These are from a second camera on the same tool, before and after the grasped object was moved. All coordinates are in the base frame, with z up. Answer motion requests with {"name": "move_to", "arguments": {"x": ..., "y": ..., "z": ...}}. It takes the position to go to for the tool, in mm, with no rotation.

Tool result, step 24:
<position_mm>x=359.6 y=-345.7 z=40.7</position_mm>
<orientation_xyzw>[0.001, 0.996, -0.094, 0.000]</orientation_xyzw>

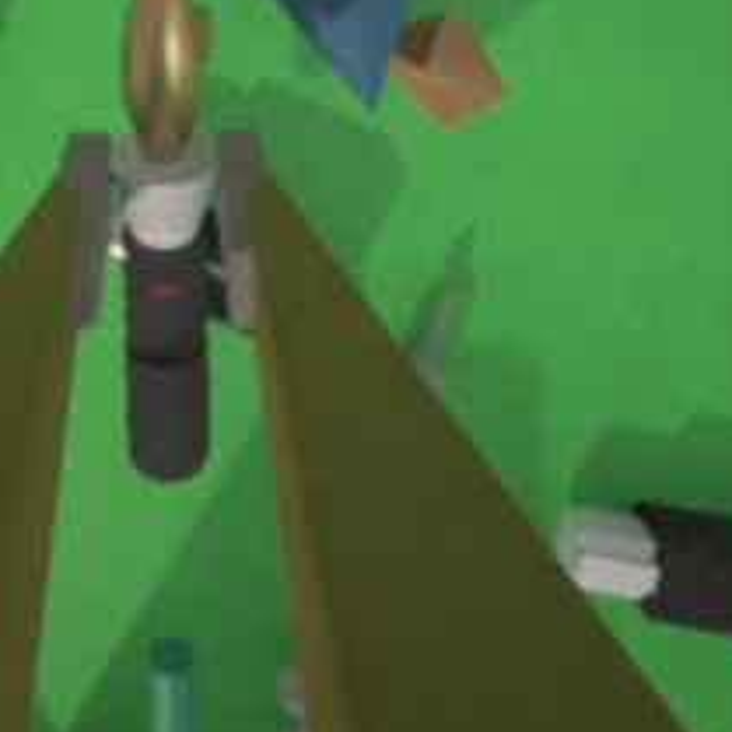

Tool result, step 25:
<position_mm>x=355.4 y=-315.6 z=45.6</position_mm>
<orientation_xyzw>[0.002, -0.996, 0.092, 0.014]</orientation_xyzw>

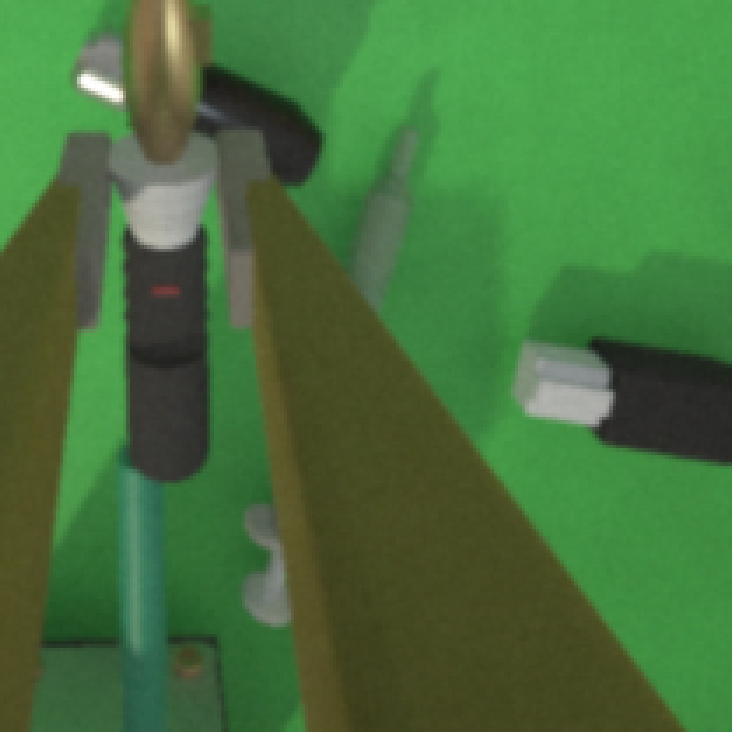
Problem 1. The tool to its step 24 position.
{"name": "move_to", "arguments": {"x": 359.6, "y": -345.7, "z": 40.7}}
